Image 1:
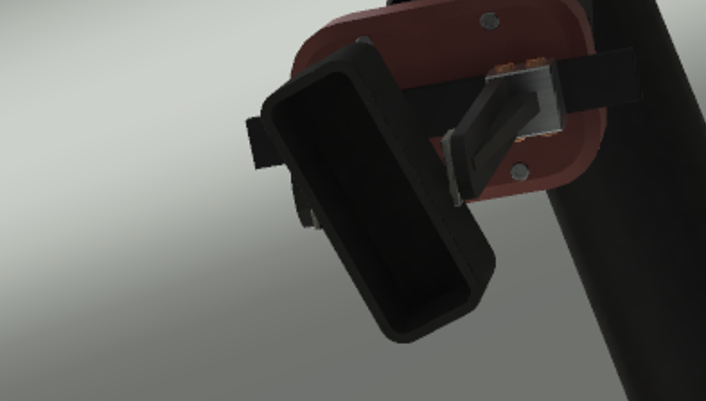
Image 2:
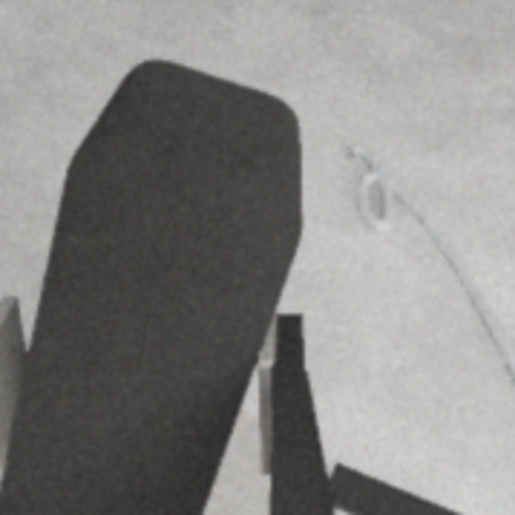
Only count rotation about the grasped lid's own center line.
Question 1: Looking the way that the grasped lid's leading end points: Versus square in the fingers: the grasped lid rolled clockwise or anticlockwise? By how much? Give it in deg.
Clockwise, 18.4 degrees
